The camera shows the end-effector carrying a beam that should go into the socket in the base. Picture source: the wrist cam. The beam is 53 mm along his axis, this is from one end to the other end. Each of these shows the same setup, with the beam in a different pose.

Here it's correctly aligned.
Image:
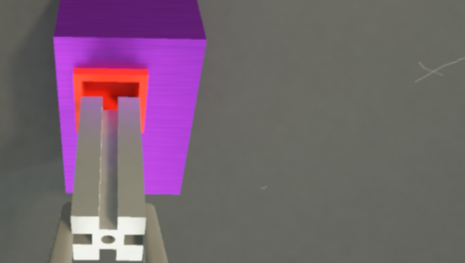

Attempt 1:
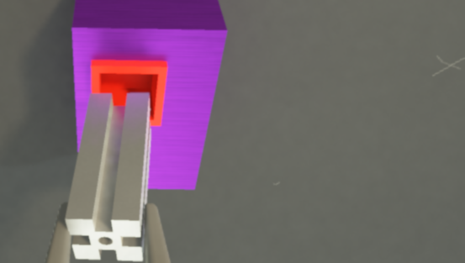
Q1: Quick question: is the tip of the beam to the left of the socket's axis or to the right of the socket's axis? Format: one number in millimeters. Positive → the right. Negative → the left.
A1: -2.3
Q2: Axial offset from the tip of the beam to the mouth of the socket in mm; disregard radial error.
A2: 8.9 mm

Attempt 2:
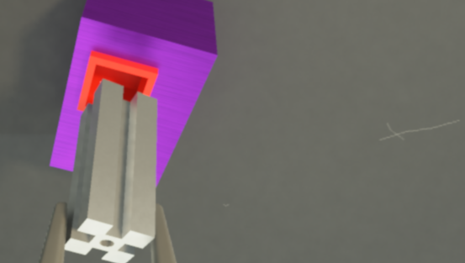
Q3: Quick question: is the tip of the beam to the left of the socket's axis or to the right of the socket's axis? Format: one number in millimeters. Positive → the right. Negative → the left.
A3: 1.7
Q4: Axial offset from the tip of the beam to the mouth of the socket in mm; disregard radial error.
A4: 22.1 mm

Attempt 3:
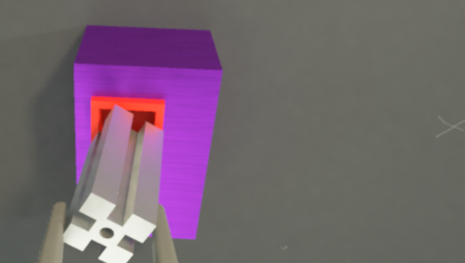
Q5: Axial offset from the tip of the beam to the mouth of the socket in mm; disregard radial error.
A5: 2.3 mm

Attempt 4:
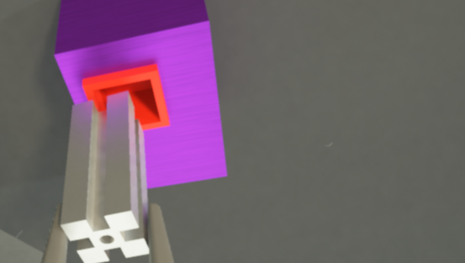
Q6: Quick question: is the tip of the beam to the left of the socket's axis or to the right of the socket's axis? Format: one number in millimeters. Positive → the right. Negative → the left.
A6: -6.8
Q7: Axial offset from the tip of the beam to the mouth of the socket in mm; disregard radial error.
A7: 5.3 mm

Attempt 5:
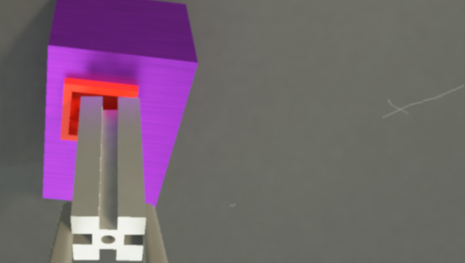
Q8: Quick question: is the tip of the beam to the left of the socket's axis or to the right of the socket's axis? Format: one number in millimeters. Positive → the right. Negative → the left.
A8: 4.5
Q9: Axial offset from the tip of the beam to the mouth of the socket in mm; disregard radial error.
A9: 6.5 mm

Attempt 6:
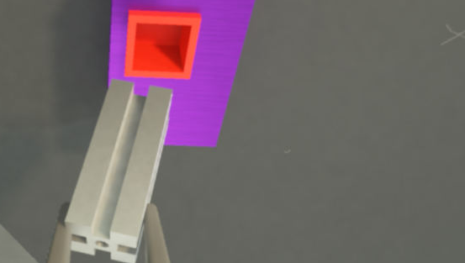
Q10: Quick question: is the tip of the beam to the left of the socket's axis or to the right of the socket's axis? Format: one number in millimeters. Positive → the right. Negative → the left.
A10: -8.8
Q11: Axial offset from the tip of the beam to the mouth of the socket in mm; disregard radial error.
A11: 32.3 mm
